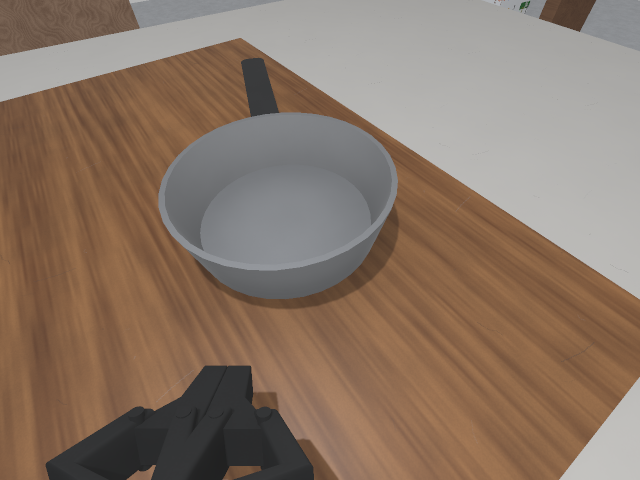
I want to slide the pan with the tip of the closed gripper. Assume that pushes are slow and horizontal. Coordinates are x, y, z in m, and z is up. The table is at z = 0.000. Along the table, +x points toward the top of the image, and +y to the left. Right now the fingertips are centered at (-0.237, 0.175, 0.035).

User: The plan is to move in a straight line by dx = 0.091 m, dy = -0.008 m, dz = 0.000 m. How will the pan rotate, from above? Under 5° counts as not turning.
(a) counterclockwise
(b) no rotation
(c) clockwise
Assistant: b

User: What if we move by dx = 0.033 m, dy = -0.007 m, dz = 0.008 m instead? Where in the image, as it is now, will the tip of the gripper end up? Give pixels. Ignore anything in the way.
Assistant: (253, 297)

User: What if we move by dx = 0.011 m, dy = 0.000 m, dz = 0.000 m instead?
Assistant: (233, 353)

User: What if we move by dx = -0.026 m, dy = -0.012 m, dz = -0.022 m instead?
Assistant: (261, 462)
